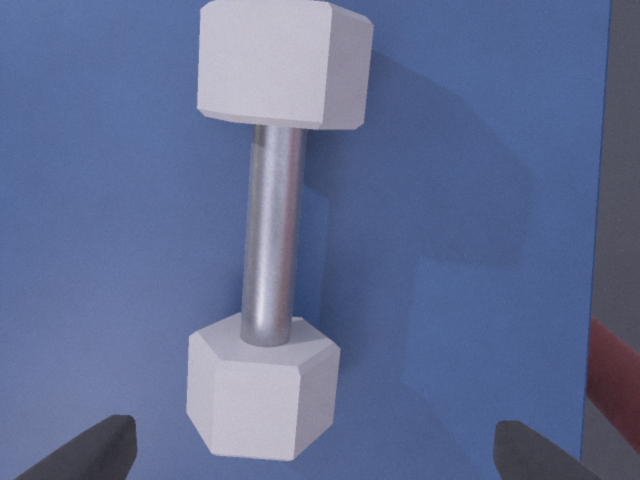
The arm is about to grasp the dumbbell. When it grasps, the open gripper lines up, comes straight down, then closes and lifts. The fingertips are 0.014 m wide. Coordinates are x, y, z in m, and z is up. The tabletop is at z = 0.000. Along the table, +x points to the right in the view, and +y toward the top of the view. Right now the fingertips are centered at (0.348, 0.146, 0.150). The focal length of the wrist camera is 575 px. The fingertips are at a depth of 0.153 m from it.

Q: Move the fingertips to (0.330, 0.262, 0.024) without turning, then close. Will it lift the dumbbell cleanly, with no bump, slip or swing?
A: No
